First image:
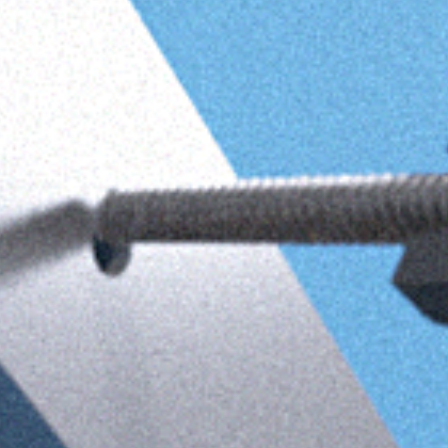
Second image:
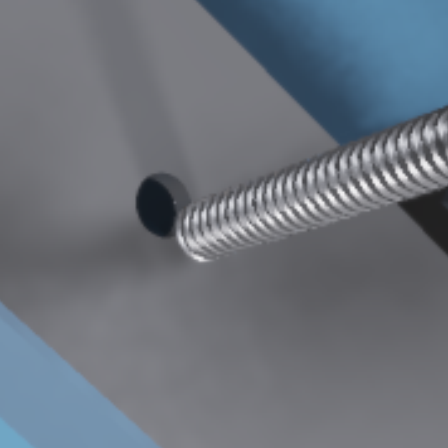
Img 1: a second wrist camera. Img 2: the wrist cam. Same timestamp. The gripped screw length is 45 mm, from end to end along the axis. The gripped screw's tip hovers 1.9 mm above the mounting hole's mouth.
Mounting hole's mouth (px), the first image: (112, 246)
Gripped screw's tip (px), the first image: (112, 215)
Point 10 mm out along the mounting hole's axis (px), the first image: (192, 243)
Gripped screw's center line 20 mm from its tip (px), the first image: (280, 212)
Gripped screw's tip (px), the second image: (199, 232)
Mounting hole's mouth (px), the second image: (164, 205)
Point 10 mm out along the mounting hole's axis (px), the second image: (228, 184)
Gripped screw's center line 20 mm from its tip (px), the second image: (347, 180)
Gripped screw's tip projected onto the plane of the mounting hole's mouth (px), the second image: (187, 235)
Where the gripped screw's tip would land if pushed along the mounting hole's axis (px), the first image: (97, 216)

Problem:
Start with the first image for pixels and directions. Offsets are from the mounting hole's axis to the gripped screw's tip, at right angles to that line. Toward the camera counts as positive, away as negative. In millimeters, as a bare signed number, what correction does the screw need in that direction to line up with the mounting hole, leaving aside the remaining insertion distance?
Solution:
-2.1

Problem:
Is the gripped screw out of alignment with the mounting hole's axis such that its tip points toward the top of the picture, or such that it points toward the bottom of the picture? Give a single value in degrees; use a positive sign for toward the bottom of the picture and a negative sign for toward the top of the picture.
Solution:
-2

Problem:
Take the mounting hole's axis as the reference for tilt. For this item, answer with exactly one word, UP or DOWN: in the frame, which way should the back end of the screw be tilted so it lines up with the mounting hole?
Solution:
UP

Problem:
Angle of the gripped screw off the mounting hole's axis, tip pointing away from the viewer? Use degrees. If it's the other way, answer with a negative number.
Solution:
2

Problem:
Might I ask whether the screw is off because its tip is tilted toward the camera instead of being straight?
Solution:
No
